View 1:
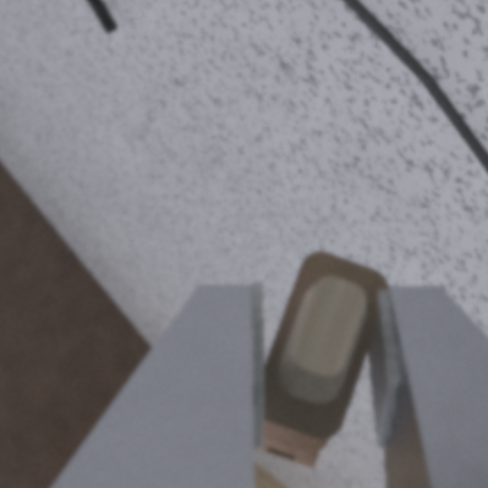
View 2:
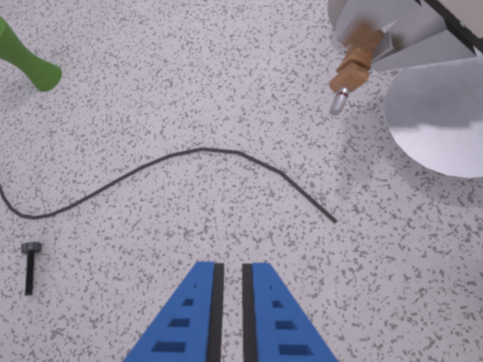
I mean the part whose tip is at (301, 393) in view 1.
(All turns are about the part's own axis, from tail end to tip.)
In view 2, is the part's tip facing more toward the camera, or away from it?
toward
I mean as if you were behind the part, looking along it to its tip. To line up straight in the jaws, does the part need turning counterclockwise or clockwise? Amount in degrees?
counterclockwise, 20 degrees
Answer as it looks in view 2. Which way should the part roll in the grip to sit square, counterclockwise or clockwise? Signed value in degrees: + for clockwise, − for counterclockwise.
20
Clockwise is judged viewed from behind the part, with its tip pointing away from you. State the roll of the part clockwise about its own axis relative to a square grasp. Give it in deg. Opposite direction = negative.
20
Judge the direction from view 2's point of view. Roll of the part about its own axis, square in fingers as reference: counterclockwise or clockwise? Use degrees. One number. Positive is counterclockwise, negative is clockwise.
20
